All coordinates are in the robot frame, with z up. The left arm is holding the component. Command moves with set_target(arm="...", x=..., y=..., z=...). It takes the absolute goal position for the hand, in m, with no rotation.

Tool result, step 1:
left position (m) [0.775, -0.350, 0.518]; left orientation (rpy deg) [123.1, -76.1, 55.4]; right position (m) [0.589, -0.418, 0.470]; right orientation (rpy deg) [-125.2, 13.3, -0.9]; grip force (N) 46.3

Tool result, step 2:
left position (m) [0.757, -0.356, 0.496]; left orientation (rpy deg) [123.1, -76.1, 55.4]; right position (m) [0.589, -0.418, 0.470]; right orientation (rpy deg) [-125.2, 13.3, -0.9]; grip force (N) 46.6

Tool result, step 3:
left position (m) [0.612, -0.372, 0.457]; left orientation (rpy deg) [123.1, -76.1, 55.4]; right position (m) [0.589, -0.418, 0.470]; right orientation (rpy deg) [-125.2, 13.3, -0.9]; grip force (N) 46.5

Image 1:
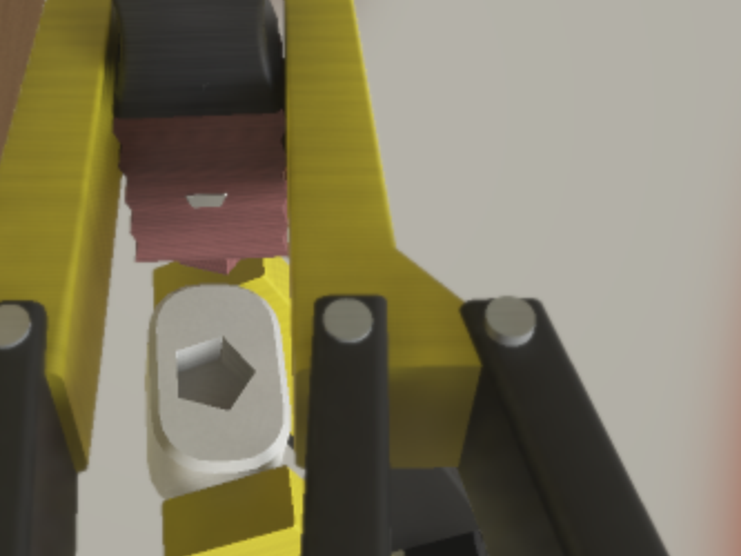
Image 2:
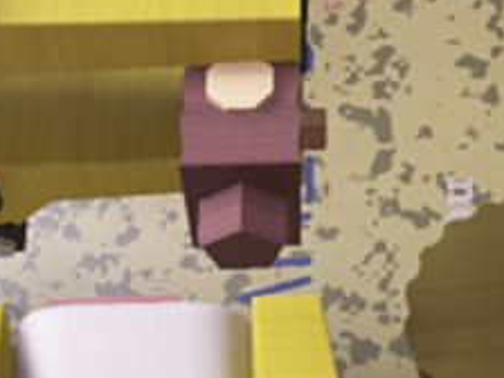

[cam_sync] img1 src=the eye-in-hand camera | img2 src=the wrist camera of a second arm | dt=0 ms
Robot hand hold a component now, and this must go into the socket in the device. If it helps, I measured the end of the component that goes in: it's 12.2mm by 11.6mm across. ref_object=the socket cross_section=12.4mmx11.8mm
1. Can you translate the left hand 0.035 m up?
set_target(arm="left", x=0.612, y=-0.372, z=0.492)
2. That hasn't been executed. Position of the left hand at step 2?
[0.757, -0.356, 0.496]
